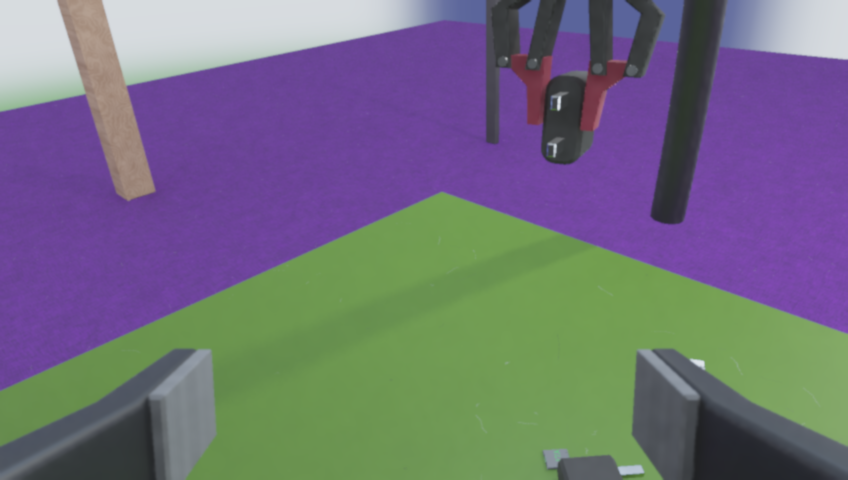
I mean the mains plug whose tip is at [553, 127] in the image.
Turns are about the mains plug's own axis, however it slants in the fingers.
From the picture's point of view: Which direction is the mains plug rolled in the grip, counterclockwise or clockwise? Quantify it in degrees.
Counterclockwise, 1°
